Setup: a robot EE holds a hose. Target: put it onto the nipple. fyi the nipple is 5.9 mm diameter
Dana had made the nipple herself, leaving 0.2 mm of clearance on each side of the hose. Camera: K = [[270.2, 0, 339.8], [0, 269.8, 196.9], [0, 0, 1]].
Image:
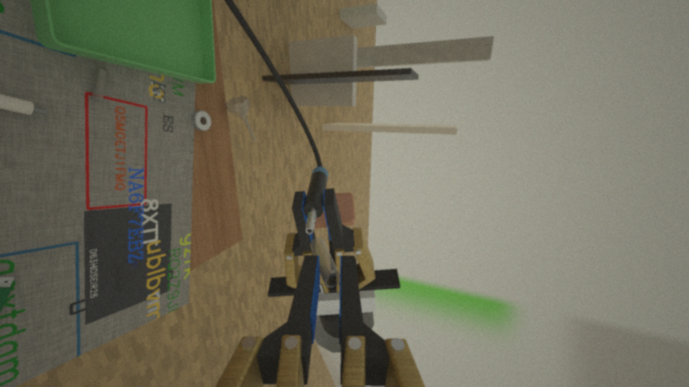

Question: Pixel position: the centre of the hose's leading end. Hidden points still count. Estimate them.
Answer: (317, 243)

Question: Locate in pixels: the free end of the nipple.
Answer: (309, 231)

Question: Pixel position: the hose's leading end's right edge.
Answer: (324, 243)

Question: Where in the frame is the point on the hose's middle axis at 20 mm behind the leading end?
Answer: (325, 264)

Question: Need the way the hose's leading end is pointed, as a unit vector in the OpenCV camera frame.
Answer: [-0.31, -0.42, 0.85]

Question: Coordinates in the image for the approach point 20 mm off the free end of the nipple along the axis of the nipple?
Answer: (305, 252)

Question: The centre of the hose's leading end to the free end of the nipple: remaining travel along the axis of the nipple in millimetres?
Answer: 2.8 mm

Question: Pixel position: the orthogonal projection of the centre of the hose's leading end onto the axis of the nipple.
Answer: (308, 233)

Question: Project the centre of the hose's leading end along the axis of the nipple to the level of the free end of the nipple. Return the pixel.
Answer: (317, 240)

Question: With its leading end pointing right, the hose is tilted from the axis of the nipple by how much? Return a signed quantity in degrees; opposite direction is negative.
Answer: -18

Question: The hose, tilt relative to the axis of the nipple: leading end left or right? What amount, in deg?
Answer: 18° left

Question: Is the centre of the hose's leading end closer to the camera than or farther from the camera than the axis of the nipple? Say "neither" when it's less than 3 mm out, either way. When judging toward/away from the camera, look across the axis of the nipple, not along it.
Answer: farther

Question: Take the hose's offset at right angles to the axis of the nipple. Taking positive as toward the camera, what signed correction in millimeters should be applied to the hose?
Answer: +6.2 mm

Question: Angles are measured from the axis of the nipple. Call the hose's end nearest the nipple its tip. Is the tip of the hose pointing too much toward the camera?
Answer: No

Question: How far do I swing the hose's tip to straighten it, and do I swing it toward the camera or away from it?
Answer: 6°, toward the camera
